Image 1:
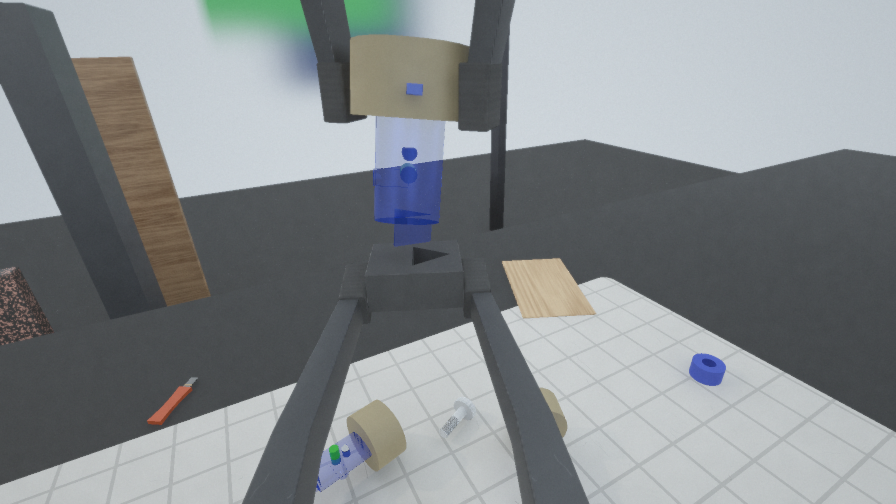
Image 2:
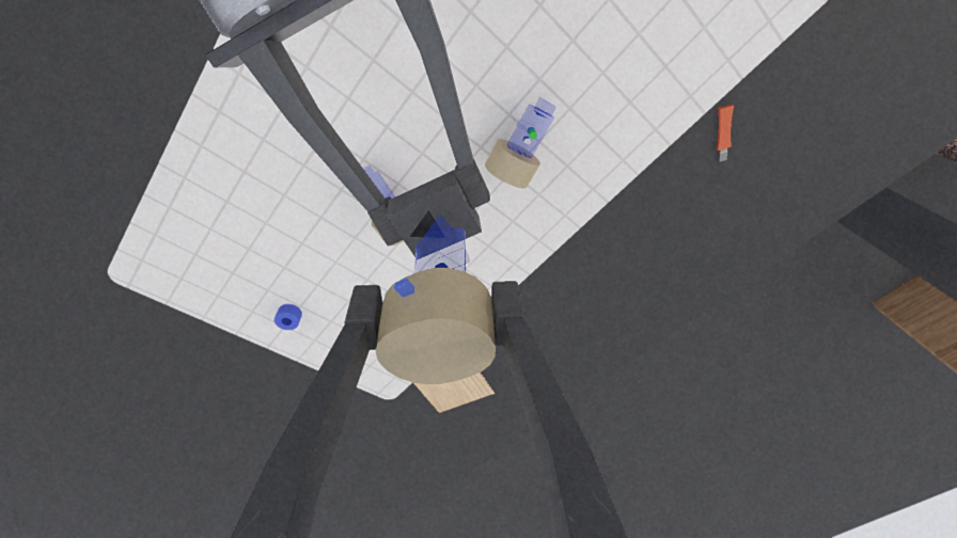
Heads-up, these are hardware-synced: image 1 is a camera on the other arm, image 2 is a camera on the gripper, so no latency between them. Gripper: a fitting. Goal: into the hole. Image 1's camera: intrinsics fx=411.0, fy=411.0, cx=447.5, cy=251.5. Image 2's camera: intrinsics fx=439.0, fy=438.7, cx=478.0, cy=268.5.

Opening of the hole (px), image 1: [425, 255]
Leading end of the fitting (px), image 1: [406, 241]
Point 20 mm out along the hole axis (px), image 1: [422, 207]
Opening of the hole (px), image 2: [428, 228]
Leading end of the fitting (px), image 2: [440, 229]
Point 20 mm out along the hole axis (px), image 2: [427, 251]
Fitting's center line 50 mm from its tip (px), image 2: [437, 312]
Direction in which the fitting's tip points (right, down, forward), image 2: [-0.04, -0.71, 0.70]
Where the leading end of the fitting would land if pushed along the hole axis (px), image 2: [440, 221]
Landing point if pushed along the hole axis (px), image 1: [407, 256]
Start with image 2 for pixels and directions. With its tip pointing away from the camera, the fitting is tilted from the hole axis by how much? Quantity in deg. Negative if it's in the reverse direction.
-9
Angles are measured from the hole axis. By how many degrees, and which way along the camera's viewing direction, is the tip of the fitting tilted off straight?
9° toward the camera
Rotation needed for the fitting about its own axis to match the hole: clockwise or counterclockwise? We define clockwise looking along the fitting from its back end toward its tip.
Clockwise
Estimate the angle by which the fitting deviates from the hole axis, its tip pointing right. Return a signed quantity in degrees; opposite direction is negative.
2
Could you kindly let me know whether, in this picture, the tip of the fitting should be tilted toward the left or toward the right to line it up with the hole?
The tip should be tilted toward the left.
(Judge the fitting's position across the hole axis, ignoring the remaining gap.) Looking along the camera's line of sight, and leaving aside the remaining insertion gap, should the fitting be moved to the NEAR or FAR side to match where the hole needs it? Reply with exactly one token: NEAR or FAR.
FAR
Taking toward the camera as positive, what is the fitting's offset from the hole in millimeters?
3.9 mm
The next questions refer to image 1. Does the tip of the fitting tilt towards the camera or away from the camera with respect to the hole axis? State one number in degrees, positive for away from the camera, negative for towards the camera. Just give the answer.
-6
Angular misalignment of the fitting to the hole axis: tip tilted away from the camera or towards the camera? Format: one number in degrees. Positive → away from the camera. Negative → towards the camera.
-6
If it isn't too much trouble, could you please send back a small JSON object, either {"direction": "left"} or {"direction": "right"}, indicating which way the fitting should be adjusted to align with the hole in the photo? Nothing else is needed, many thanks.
{"direction": "right"}
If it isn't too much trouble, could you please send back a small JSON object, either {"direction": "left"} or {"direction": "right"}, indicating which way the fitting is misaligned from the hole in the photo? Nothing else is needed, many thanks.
{"direction": "left"}
